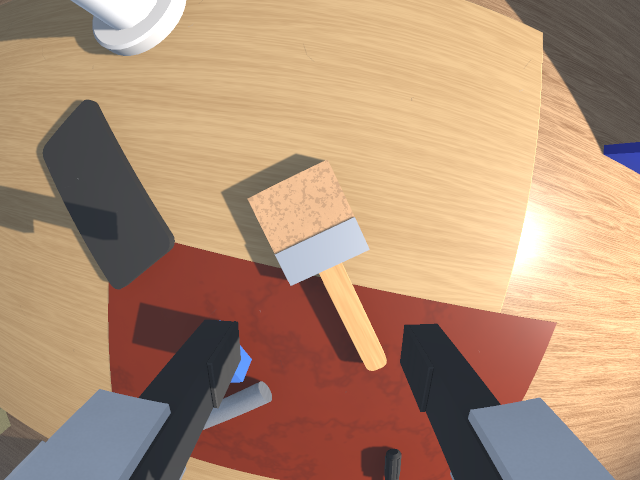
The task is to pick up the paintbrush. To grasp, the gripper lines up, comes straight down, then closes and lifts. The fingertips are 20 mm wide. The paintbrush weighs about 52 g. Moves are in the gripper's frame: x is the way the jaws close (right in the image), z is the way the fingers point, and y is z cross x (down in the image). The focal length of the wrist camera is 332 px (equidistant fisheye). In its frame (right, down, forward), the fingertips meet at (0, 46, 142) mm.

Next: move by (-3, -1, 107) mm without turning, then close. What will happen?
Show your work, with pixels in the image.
Open fingertips: (270, 276) and (366, 278)
Their height above the table: 7 mm
Way in: clear.
The fingers overlap it by 6 mm from their tips.
Width at the pads: 54 mm
Once gripped, the pads press on it about 10° from head-on.
Weight: about 52 g
Center of mass: (324, 256), 15 mm horizontally from the middle of where it's gripped
The pads can hold that.
Answer: It's held firmly, and lifts cleanly.
